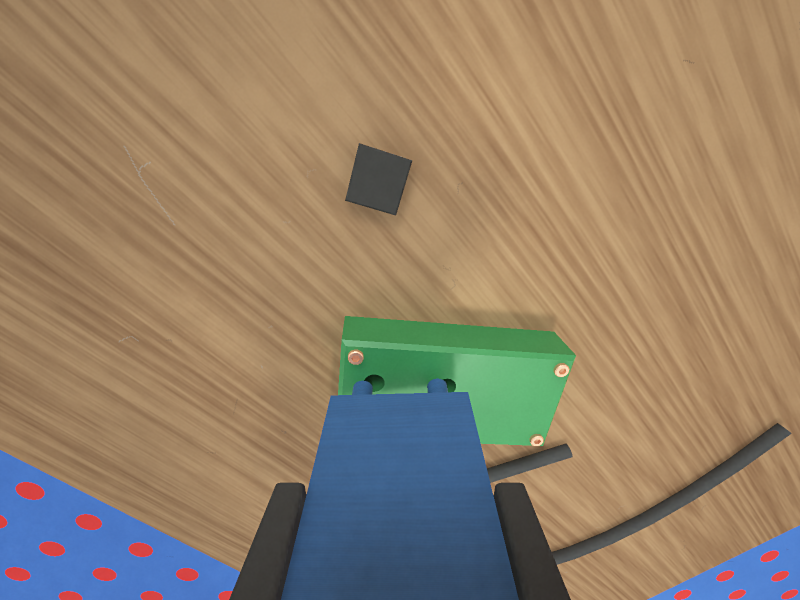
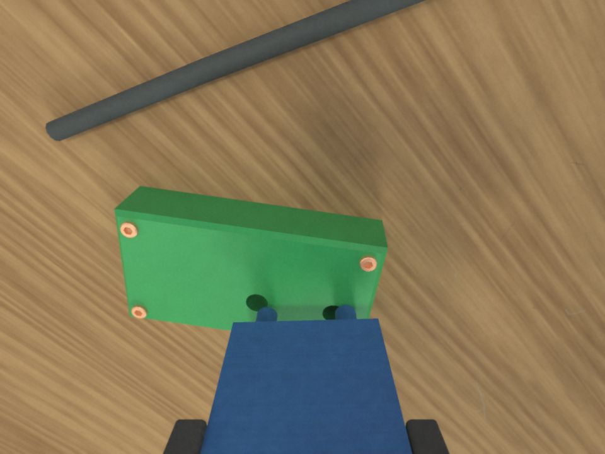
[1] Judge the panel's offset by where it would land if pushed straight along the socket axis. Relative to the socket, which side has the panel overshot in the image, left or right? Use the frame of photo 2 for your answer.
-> Right
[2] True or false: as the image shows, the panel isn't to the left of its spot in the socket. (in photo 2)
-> True
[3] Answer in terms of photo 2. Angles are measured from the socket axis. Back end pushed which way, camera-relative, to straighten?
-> Away from the camera.
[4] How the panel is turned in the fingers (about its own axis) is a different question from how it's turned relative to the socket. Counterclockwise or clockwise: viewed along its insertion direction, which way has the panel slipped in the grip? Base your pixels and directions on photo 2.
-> It has slipped counterclockwise in the grip.
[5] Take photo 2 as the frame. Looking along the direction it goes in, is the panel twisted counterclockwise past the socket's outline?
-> Yes.
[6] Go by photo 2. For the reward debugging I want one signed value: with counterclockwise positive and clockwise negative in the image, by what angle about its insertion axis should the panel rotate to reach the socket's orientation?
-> -9°
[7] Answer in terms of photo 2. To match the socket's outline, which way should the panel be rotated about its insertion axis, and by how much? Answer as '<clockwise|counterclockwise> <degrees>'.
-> clockwise 9
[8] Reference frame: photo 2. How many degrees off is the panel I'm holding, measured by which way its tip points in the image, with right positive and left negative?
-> -4°
